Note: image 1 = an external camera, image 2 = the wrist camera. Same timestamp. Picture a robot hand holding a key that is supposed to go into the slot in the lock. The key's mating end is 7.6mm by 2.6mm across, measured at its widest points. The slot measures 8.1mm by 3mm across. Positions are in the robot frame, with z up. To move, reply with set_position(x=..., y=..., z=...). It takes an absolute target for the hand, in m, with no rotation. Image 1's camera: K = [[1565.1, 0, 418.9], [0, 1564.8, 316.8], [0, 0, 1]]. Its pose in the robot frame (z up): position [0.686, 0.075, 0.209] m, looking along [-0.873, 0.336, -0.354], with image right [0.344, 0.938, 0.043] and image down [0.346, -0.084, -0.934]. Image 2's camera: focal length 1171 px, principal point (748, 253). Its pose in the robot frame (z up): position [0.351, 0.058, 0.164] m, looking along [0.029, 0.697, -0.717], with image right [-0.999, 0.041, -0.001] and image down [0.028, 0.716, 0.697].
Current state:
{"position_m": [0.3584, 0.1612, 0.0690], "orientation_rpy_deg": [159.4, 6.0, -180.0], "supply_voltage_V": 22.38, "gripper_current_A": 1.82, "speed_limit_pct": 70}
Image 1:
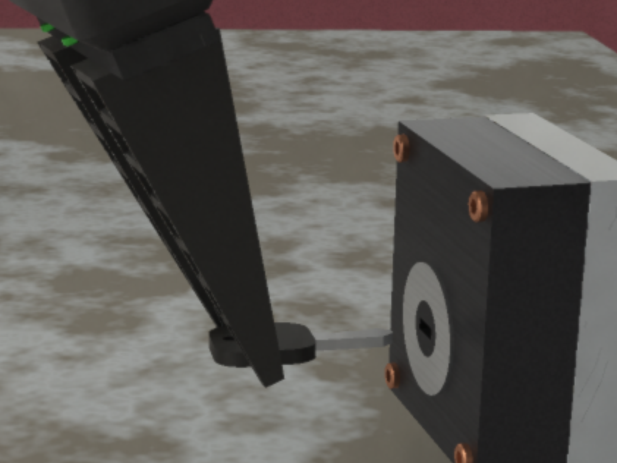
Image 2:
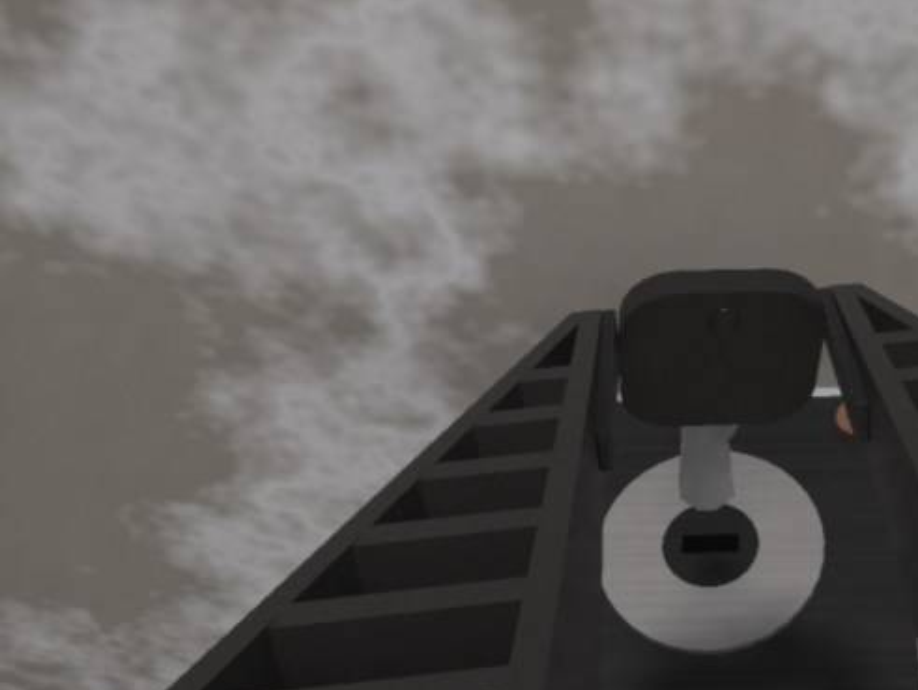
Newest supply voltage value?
22.38 V
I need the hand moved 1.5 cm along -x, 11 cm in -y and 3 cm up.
set_position(x=0.3434, y=0.0512, z=0.0990)
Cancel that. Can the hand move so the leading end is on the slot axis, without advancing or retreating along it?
set_position(x=0.3584, y=0.1612, z=0.0702)
